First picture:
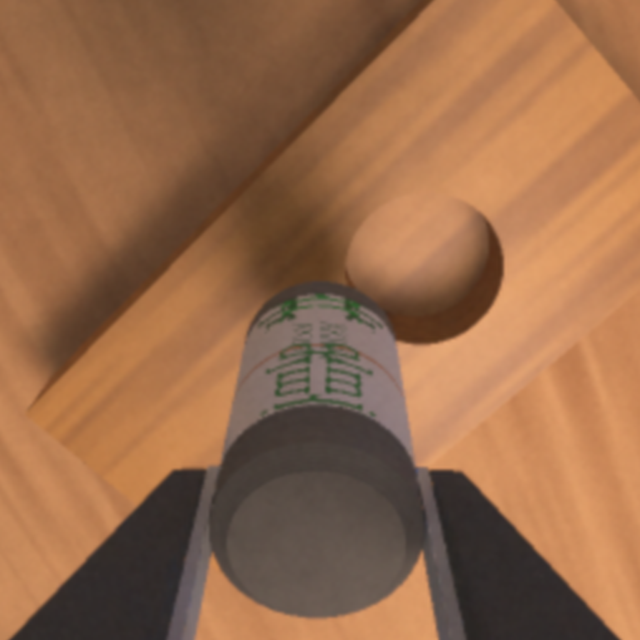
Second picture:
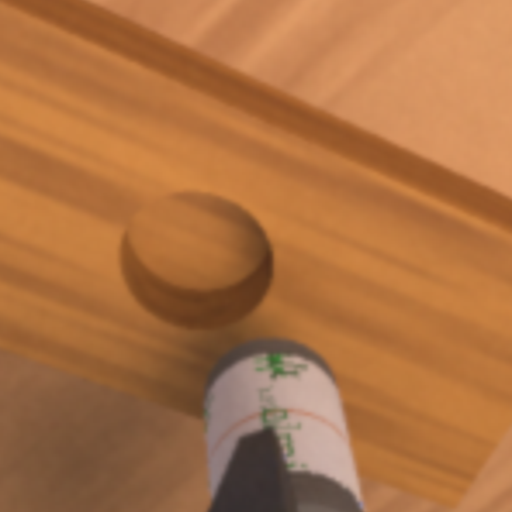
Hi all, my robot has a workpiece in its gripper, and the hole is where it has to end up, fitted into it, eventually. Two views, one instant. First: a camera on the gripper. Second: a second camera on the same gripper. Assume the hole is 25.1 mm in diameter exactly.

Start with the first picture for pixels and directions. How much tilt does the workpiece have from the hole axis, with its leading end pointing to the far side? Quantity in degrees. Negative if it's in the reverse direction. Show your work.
If it were straight, the workpiece would be seen about 21° from end-on
It's seen about 25° from end-on
Its back end leans 25 - 21 = 4° to the far side, so its leading end points to the near side
=> -4
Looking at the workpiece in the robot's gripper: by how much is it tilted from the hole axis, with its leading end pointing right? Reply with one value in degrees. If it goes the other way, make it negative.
1
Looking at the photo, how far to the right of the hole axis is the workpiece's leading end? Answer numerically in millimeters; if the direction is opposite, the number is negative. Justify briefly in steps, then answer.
Leading end at (320, 346), hole at (424, 271)
Gap along the axis ≈ 17.6 mm
Pushed straight in, it lands at (320, 306)
Its miss has a component of 108.3 px left
Scale that way ≈ 6.31 px/mm
Offset = 108.3 / 6.31 = 17.2 mm
=> -17.2
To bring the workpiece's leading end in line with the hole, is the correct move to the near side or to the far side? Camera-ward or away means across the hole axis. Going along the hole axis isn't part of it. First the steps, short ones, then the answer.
The first picture: leading end at (320, 346), hole at (424, 271)
The second picture: leading end at (270, 389), hole at (197, 263)
Let g be the gap along the axis, d the offset away from the first picture's camera, and s the offset to the right in the first picture
s ≈ -17.2 mm
In the first picture it looks 4.9 mm out along the axis: 0.3 g + 0.94 d + 0.18 s = 4.9
In the second picture it looks 18.6 mm out along the axis: 0.46 g - 0.54 d - 0.7 s = 18.6
Solving: g = 17.6 mm, d = 2.9 mm
=> near side
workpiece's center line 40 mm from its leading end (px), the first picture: (317, 507)
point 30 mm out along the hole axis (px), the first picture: (449, 337)
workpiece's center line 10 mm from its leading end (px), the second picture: (275, 423)
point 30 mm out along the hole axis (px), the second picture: (191, 360)
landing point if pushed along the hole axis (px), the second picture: (268, 333)
